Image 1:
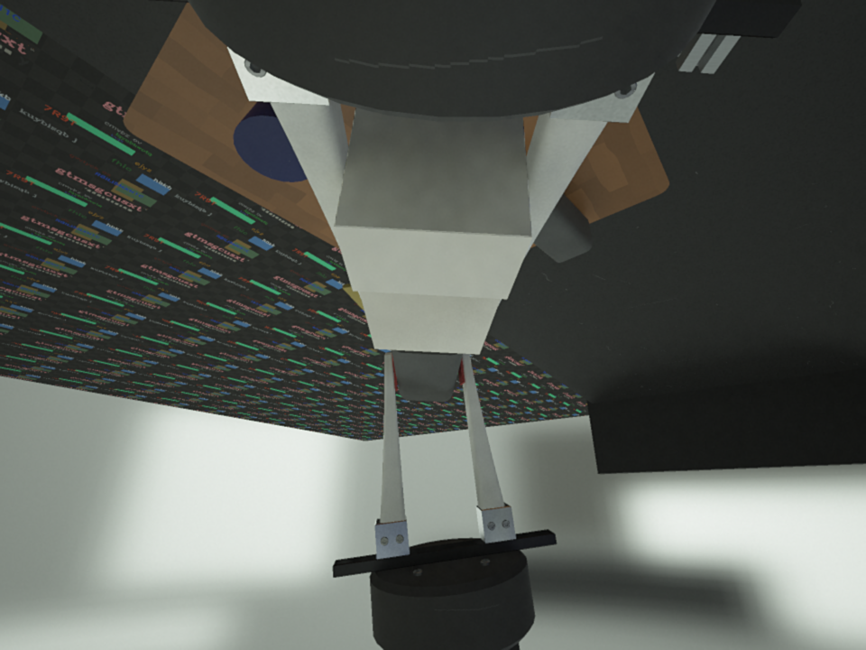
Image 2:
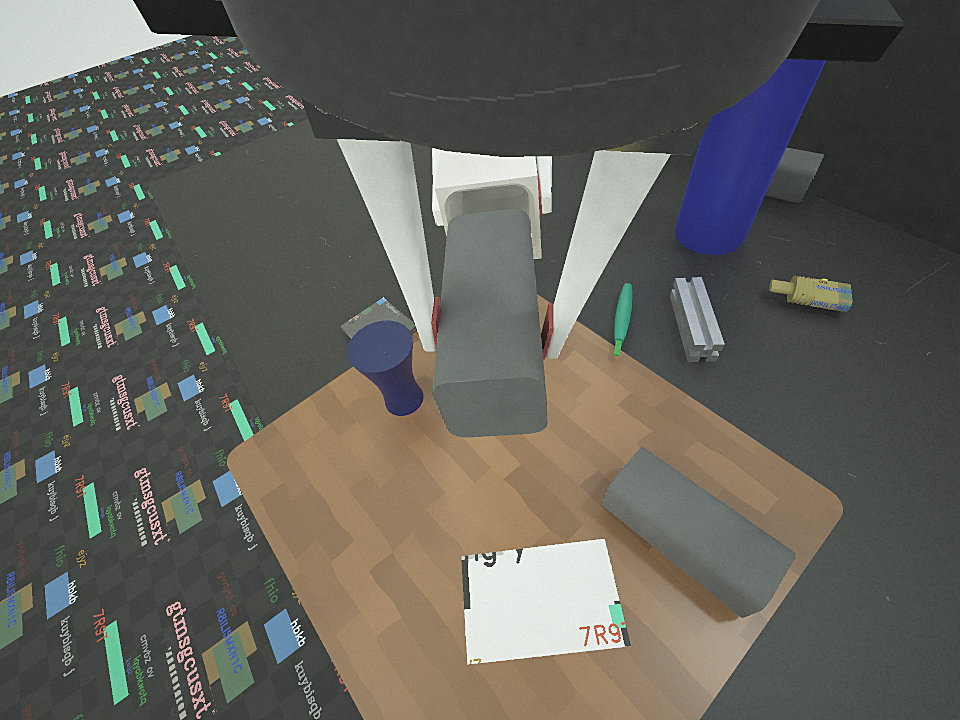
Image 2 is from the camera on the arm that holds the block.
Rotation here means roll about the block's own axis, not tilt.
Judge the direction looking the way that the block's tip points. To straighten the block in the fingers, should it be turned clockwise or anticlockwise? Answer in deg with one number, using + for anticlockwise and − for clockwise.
-9
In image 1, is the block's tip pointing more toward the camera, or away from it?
toward
